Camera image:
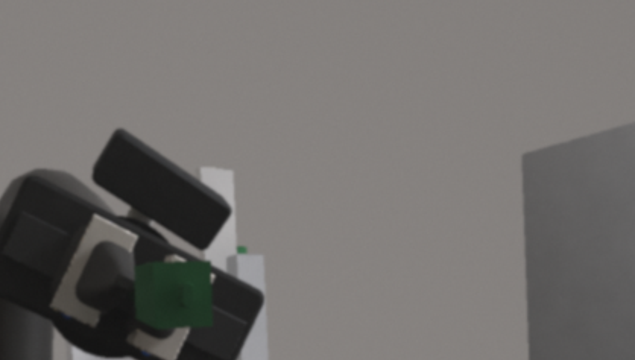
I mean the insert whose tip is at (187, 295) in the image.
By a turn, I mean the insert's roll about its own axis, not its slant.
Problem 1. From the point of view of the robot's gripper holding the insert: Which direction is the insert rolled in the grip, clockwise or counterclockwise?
Clockwise
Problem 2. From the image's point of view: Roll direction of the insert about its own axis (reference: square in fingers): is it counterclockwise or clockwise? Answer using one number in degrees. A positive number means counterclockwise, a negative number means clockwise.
28
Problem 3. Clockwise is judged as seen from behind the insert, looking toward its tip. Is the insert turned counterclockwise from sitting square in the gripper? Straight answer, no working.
No
